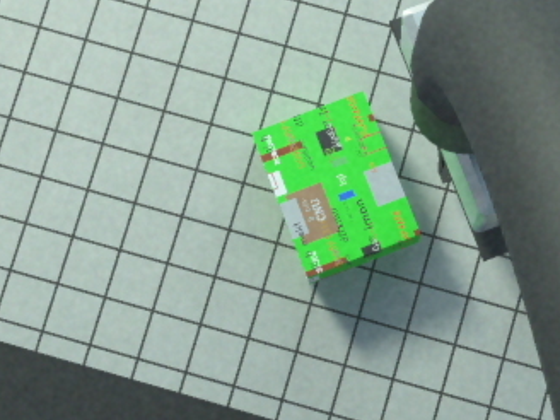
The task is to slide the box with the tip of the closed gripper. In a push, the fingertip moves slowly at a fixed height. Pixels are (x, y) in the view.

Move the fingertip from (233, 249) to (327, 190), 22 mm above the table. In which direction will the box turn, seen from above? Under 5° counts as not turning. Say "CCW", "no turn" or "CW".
no turn
